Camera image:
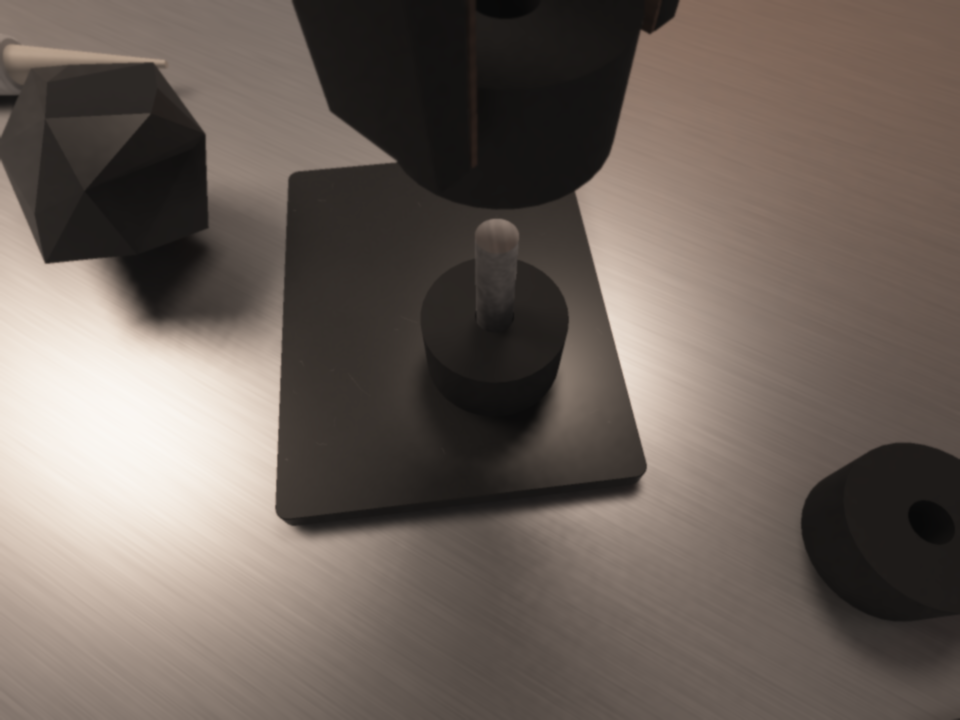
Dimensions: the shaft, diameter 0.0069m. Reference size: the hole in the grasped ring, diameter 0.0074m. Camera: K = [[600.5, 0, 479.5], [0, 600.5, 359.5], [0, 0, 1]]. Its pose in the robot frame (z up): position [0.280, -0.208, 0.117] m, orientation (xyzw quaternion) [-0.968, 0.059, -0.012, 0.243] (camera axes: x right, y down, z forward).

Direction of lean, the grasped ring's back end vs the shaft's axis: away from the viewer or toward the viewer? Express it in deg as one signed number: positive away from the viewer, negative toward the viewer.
0

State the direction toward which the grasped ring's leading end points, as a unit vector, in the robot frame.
[0.00, 0.00, -1.00]

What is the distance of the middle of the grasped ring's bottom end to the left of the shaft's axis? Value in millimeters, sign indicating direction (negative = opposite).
0.0

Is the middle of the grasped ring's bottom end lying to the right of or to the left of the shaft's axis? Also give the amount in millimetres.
0.0 mm

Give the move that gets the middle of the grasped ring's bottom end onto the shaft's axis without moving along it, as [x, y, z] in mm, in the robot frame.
[0.0, 0.0, 0.0]

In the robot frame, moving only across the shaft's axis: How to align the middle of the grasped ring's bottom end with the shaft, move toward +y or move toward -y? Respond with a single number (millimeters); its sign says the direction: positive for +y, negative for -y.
0.0

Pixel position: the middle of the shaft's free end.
[496, 235]

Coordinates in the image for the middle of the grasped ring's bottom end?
[500, 125]

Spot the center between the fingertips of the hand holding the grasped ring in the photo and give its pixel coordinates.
[511, 60]

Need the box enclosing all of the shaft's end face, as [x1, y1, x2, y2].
[474, 218, 519, 253]

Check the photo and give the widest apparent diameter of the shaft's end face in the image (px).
44

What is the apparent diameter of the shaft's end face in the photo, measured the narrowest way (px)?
35

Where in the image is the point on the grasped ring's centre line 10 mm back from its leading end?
[502, 50]

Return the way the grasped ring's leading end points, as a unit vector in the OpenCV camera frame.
[0.00, 0.47, 0.88]

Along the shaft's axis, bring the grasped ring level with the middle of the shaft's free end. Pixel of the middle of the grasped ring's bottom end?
[497, 236]
